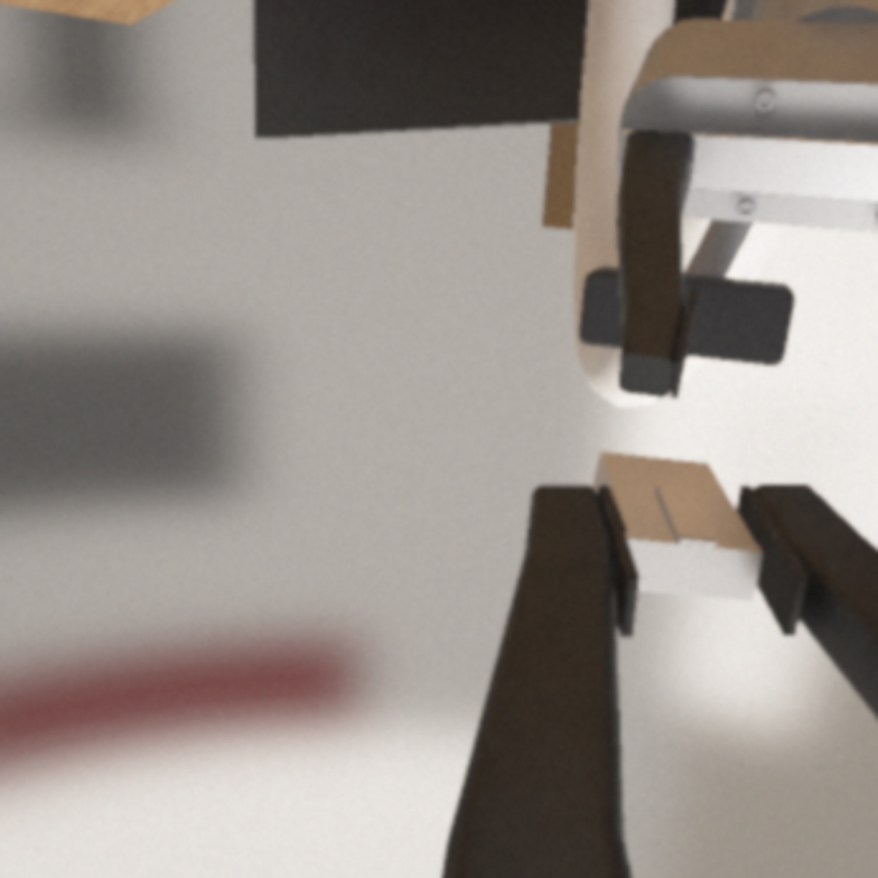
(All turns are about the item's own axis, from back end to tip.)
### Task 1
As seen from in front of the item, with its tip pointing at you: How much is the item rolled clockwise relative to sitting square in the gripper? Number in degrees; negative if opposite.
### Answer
-7

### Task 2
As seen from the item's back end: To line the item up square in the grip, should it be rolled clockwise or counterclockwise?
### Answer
counterclockwise
